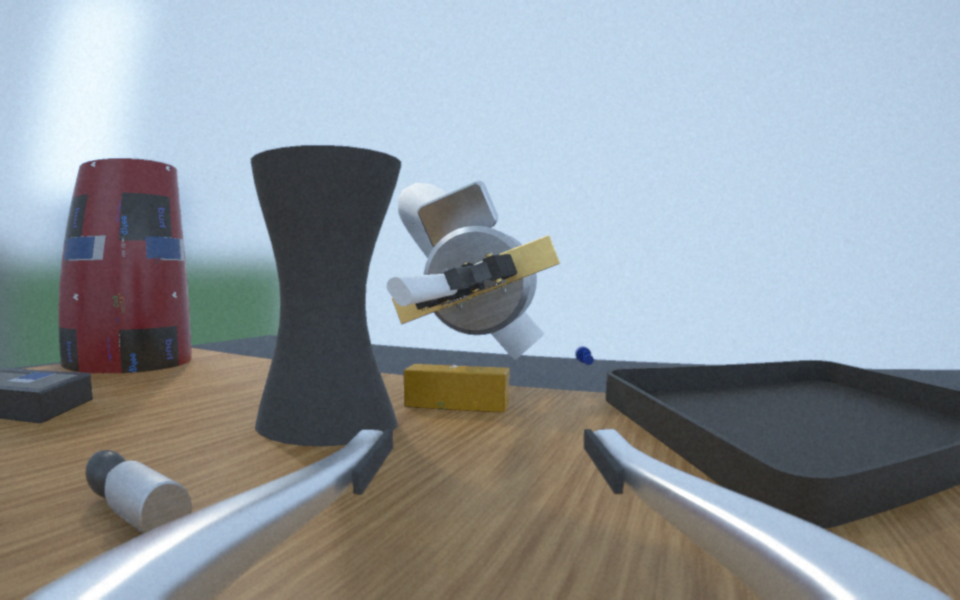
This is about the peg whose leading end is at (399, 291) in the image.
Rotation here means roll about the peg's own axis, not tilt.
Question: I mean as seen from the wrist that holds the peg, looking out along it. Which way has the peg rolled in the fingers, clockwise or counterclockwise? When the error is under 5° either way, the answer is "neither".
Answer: Clockwise
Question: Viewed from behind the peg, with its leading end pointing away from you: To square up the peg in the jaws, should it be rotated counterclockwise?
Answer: Yes
